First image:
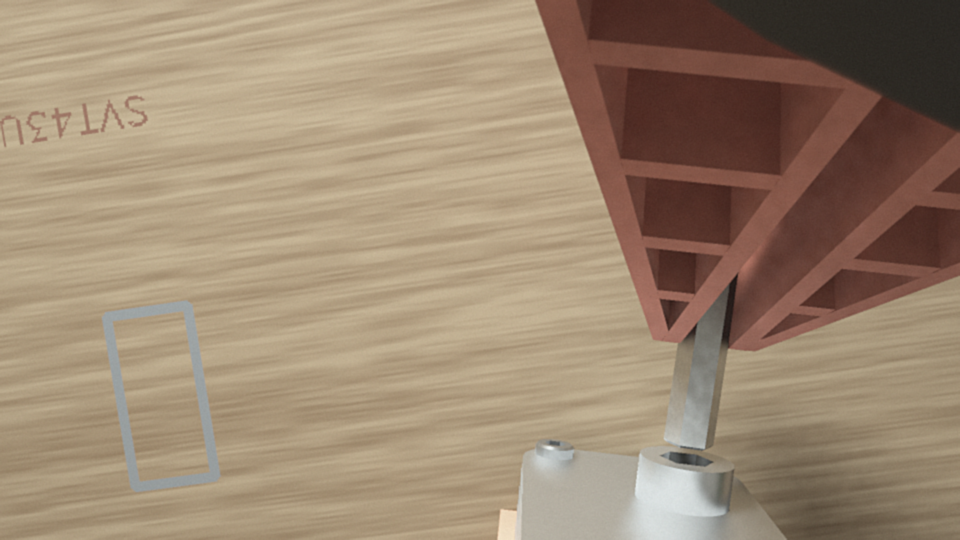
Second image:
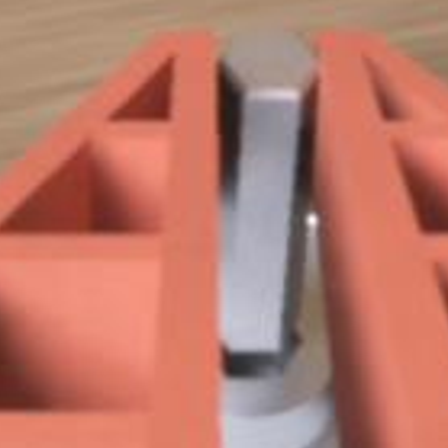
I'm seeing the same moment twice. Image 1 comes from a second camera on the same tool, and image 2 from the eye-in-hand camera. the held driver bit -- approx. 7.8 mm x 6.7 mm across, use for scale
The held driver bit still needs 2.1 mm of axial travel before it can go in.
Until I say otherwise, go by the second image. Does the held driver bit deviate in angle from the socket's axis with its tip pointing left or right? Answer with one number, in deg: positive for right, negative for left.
-1.4

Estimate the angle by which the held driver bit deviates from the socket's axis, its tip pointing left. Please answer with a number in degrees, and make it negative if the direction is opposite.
1.4

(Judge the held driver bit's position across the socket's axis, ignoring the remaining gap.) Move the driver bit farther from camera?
No

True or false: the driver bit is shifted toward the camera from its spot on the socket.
False
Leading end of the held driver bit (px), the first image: x=688, y=444
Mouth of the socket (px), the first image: x=686, y=458
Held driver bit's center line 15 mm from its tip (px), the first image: x=702, y=350
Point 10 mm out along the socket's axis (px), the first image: x=694, y=396
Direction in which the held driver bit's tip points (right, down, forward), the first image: [-0.13, 0.99, 0.07]
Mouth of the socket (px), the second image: x=252, y=340
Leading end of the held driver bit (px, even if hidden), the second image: x=252, y=319
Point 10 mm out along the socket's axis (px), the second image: x=254, y=267
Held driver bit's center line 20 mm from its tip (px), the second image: x=263, y=163
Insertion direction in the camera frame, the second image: [0.00, 0.75, 0.66]
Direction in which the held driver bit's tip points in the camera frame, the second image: [-0.03, 0.76, 0.65]
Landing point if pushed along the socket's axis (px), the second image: x=252, y=334
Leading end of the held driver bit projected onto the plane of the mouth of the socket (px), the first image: x=686, y=457
